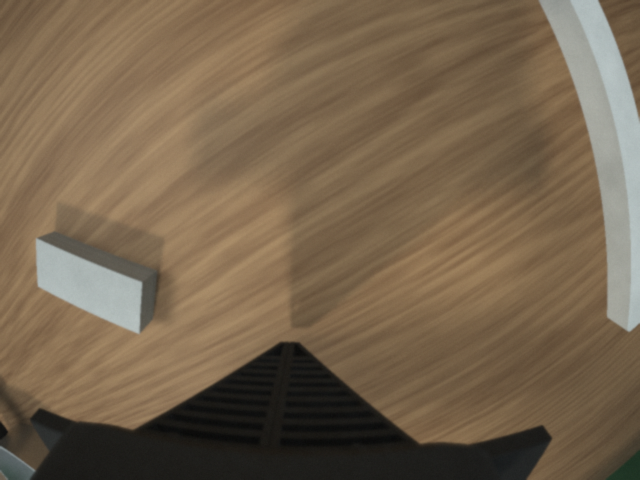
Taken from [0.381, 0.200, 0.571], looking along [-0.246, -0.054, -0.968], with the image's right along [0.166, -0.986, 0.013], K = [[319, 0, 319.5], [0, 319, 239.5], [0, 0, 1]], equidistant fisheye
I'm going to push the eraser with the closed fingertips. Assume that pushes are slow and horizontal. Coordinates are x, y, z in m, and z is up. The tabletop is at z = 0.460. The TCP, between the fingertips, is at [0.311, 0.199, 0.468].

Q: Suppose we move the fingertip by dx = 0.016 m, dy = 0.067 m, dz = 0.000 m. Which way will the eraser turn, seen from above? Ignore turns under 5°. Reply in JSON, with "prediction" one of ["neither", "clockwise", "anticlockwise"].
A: {"prediction": "anticlockwise"}

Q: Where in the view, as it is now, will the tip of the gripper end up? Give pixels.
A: [129, 279]

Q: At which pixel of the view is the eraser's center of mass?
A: [91, 279]

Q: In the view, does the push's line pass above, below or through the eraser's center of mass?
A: Above it
